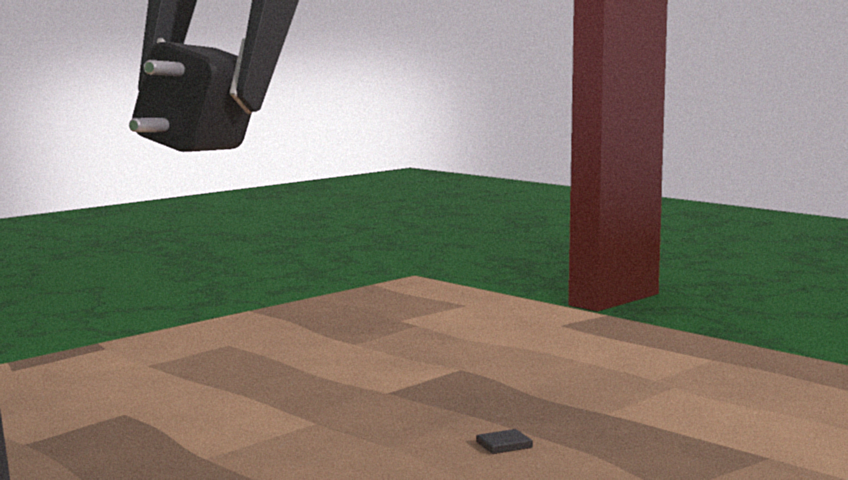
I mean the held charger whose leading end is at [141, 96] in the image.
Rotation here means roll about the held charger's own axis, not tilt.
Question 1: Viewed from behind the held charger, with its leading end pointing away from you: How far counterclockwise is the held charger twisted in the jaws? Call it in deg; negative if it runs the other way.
18

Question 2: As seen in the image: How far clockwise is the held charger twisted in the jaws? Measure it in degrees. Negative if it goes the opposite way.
18
